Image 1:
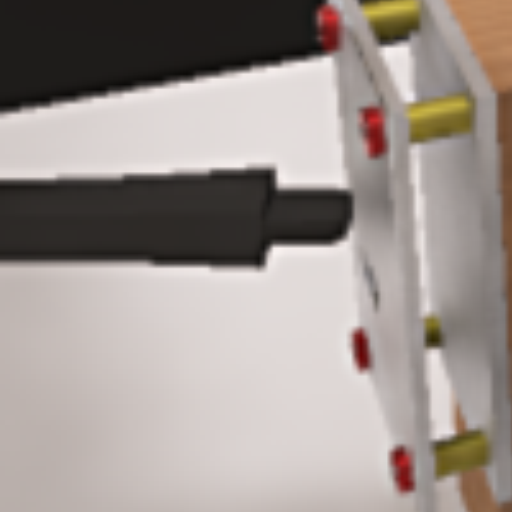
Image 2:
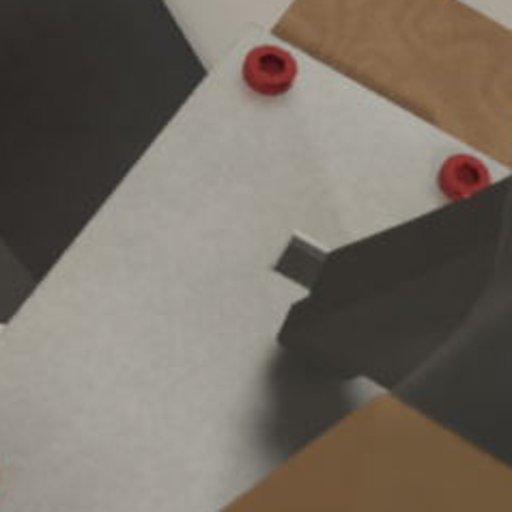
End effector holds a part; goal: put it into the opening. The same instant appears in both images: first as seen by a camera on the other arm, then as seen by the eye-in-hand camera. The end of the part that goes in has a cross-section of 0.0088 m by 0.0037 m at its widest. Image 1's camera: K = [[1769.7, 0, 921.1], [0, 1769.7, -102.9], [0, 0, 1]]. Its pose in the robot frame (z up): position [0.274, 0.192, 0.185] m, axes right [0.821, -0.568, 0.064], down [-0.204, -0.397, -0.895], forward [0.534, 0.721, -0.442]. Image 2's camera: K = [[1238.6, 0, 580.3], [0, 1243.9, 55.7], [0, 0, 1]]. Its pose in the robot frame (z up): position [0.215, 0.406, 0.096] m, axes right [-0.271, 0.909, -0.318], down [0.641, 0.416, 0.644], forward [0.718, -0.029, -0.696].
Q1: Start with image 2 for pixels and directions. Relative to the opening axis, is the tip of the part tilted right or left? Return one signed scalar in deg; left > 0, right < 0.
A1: 18
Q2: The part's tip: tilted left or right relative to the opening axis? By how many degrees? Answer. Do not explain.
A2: 18 deg left
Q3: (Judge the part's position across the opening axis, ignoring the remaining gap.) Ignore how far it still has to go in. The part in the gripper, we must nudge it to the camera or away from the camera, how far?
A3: Away from the camera, 9 mm.
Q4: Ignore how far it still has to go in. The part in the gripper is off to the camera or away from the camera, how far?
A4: To the camera, 9 mm.
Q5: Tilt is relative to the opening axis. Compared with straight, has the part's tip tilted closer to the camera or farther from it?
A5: Farther from the camera.
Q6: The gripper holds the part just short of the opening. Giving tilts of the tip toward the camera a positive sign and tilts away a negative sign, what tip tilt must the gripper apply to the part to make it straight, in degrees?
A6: +3°
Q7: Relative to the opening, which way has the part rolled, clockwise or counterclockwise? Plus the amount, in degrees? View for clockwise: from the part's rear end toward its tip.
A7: 6 deg counterclockwise
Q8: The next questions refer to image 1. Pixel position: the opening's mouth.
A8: (369, 277)
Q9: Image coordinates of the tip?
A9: (350, 216)
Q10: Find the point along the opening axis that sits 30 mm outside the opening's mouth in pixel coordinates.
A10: (130, 335)
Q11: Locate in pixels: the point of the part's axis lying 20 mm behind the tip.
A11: (192, 217)
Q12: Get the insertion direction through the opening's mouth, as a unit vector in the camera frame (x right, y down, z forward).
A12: [0.89, -0.15, 0.44]
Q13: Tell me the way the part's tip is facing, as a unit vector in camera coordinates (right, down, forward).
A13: [0.98, 0.02, 0.18]
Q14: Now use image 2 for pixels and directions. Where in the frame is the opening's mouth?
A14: (325, 272)
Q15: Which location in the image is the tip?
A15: (311, 346)
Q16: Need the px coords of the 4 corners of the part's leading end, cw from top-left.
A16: (289, 317), (344, 351), (333, 376), (276, 342)
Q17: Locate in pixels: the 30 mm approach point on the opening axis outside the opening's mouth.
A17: (405, 115)
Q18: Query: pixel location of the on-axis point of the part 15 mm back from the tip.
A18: (389, 311)
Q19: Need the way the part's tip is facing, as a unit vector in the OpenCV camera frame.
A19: [-0.63, 0.37, 0.68]
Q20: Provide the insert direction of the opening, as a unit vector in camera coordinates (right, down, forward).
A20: [-0.38, 0.58, 0.72]
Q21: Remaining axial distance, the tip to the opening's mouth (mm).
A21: 1 mm
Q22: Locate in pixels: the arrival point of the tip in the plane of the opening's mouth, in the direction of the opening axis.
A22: (308, 352)
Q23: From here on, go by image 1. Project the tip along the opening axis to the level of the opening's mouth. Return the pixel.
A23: (360, 213)
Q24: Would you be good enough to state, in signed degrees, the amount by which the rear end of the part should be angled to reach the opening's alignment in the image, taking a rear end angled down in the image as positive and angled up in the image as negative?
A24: +13°
